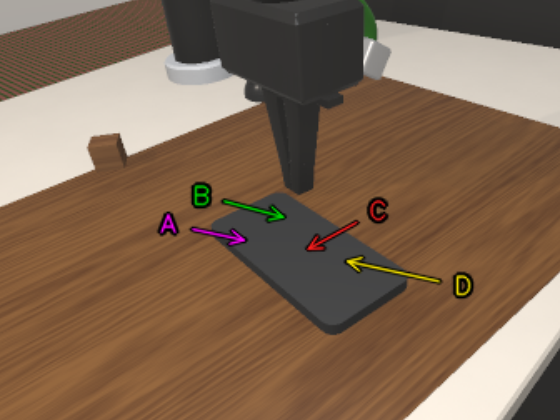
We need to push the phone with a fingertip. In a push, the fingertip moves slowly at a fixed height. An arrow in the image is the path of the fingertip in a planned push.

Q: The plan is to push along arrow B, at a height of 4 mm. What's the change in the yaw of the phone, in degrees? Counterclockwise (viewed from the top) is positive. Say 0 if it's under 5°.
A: -9
